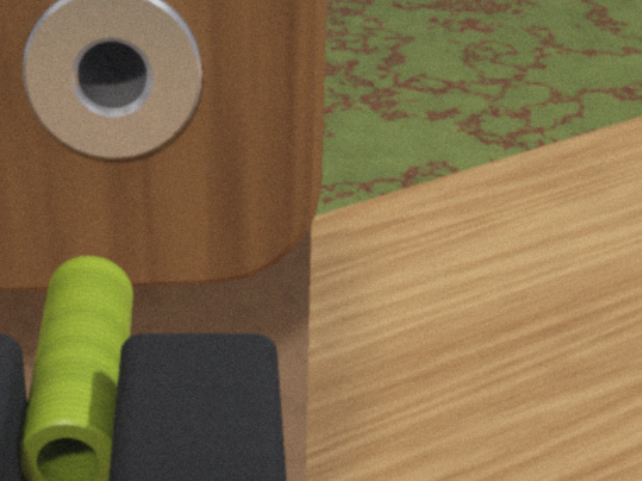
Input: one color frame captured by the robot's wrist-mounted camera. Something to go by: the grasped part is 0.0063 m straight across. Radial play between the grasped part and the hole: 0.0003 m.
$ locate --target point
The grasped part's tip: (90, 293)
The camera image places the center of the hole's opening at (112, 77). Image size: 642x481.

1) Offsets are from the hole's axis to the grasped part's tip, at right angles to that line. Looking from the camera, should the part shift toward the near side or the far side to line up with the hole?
Far side
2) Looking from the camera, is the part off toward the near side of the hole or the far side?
Near side
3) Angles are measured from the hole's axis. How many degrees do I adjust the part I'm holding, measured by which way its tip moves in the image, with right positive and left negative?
-2°
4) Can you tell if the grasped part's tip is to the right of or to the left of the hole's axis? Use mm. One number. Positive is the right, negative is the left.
-0.7
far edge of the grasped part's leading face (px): (88, 329)
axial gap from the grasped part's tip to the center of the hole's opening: 43.4 mm
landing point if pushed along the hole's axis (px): (105, 68)
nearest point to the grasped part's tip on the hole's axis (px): (99, 304)
